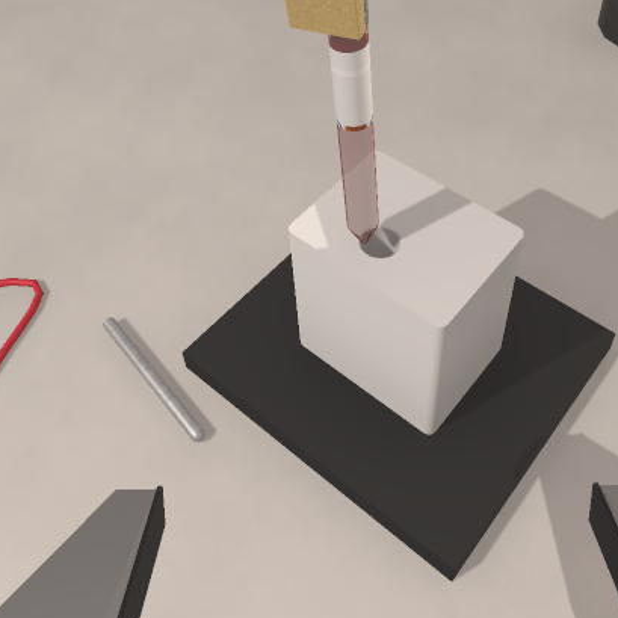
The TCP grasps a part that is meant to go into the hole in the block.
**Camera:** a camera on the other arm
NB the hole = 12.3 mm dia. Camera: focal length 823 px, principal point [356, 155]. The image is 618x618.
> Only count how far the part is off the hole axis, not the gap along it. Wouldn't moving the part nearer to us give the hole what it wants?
No
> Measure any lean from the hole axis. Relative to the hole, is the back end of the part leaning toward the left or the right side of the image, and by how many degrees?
Toward the left side, 3 degrees
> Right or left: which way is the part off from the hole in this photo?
It's off to the left.
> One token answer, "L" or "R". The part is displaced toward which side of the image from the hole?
L
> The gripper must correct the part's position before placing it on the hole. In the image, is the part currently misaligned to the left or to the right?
To the left
